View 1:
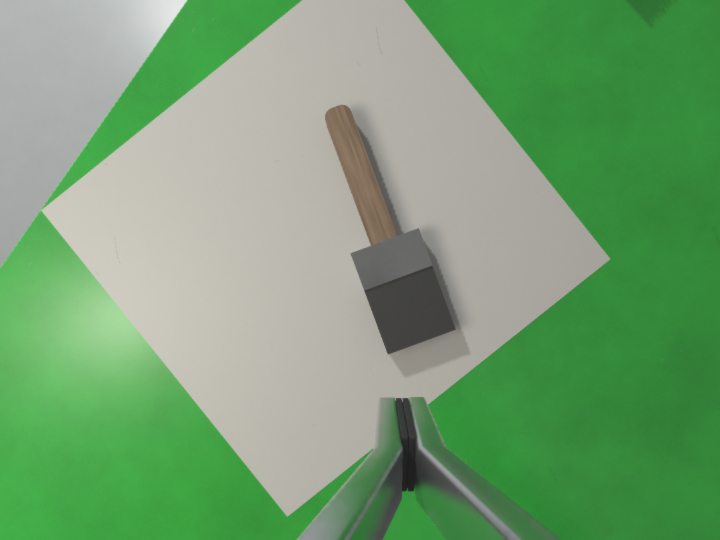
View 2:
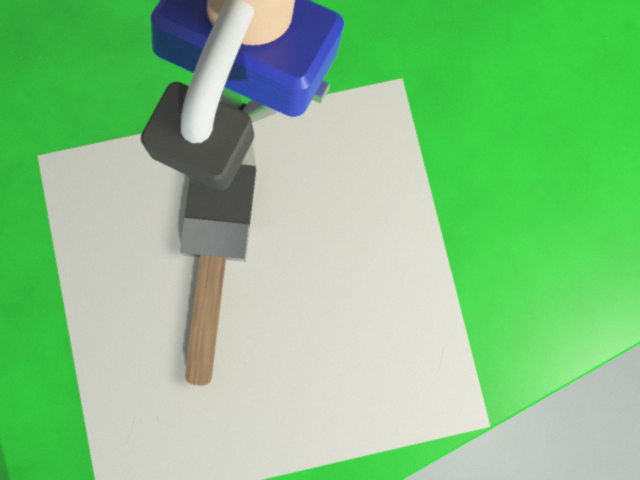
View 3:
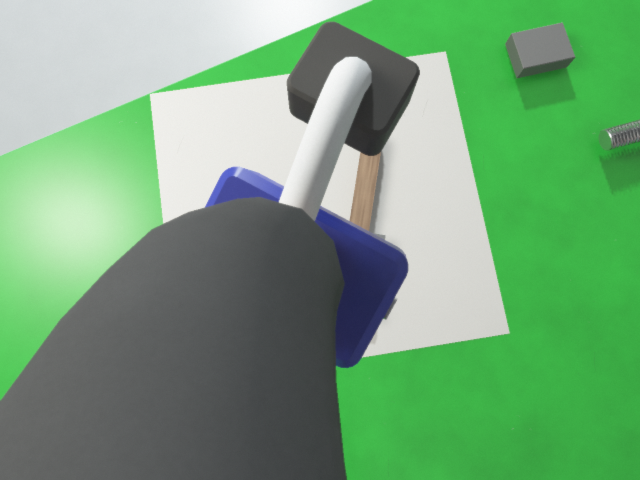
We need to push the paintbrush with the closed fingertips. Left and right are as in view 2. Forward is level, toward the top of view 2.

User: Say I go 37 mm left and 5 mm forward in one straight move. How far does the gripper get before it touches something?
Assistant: All the way
